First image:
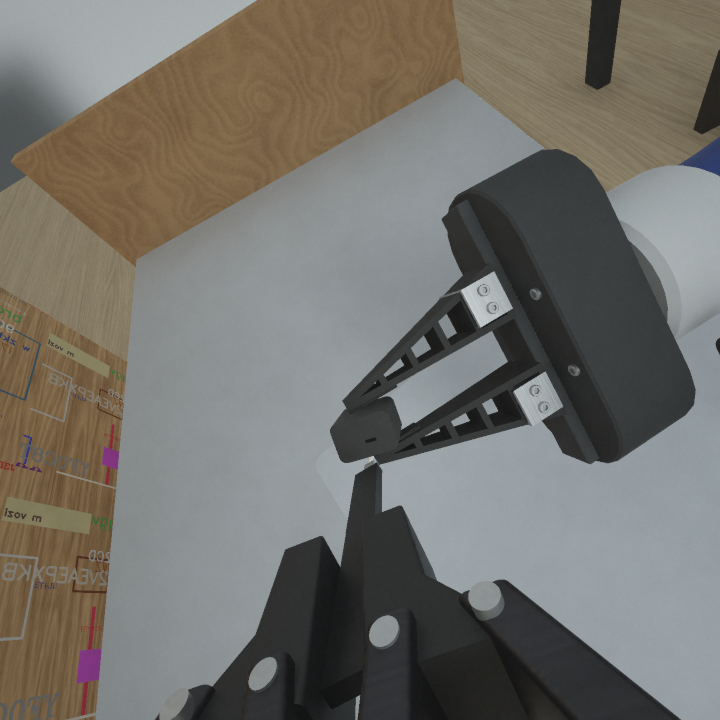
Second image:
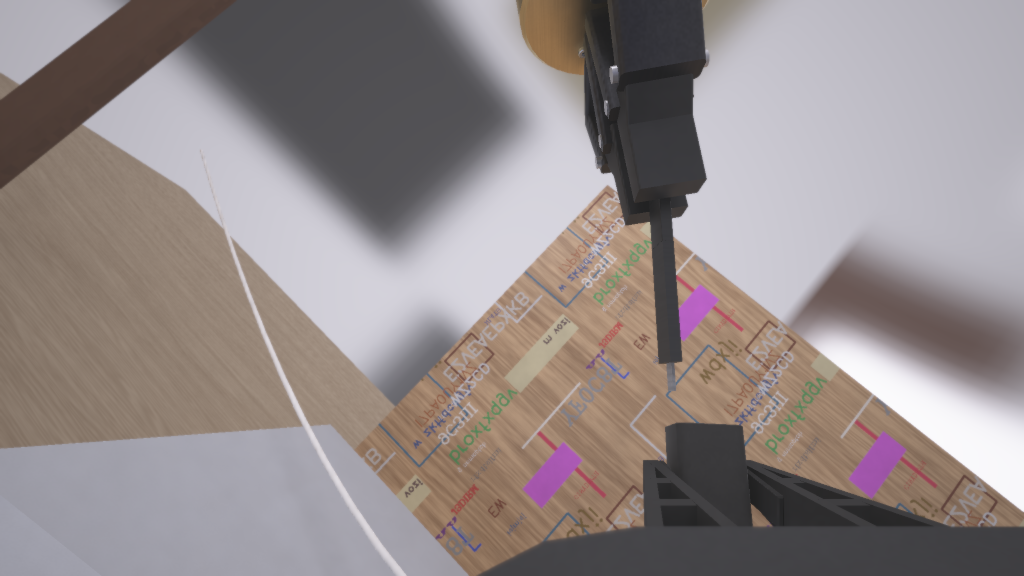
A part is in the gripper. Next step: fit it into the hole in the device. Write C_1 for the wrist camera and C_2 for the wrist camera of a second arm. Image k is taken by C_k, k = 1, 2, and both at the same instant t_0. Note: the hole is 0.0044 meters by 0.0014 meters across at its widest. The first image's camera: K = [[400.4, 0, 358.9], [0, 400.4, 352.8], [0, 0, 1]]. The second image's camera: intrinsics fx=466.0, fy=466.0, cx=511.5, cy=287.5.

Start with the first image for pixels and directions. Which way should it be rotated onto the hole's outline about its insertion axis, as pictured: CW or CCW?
CW

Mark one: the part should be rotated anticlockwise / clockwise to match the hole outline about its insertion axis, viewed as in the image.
clockwise

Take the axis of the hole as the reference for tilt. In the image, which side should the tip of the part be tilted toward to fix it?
Right

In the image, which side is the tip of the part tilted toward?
Left

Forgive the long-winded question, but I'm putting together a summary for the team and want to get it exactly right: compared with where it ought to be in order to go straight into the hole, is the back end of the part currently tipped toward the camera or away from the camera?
Toward

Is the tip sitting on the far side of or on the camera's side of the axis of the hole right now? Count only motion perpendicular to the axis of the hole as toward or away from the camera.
far side

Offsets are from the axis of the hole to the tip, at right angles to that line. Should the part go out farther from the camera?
No

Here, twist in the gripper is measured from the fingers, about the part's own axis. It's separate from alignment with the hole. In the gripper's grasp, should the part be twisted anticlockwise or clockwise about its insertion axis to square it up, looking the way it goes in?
Clockwise

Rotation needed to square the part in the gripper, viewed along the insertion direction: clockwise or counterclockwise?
Clockwise
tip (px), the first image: (369, 463)
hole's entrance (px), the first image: (370, 440)
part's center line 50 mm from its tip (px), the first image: (362, 545)
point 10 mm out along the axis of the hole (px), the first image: (367, 449)
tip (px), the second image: (672, 391)
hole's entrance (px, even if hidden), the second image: (695, 425)
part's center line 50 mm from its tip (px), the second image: (661, 224)
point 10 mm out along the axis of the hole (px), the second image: (692, 388)
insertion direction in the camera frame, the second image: [-0.06, 0.94, -0.33]
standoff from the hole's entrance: 0.9 cm
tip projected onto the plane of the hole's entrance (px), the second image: (673, 424)
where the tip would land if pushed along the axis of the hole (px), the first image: (372, 453)

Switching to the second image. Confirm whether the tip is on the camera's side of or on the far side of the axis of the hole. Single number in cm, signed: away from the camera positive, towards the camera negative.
0.0
